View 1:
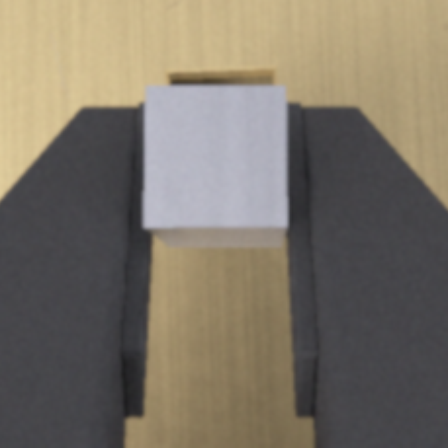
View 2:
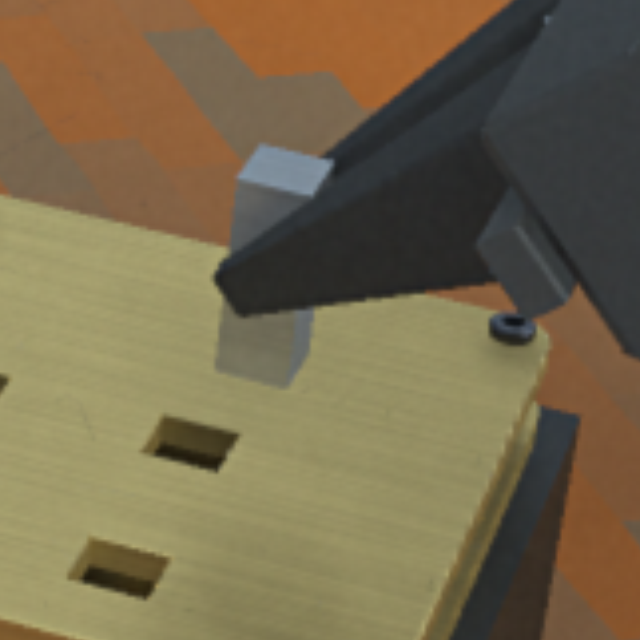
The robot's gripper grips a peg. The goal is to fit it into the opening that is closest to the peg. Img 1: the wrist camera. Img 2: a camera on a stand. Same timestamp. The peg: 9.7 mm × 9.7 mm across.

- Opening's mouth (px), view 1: (222, 122)
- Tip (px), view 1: (225, 191)
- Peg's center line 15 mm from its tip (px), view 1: (220, 175)
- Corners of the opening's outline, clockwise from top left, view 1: (168, 72), (273, 68), (278, 173), (171, 177)
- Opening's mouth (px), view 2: (190, 442)
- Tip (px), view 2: (261, 362)
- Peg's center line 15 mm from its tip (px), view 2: (273, 264)
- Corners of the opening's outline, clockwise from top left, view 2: (163, 413), (239, 432), (217, 471), (141, 452)
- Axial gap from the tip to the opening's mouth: 15 mm
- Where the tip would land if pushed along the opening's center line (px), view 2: (249, 456)
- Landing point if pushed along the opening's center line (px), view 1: (226, 203)
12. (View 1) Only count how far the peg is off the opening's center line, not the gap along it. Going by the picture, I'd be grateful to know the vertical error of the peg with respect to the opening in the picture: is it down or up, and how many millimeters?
Down, 8 mm
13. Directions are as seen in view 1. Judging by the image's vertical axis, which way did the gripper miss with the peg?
Down
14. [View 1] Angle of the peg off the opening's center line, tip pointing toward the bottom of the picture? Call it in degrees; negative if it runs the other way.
0
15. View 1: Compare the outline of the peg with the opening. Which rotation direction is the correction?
Counterclockwise
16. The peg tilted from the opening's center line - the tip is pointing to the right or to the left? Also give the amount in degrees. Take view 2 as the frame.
0 degrees
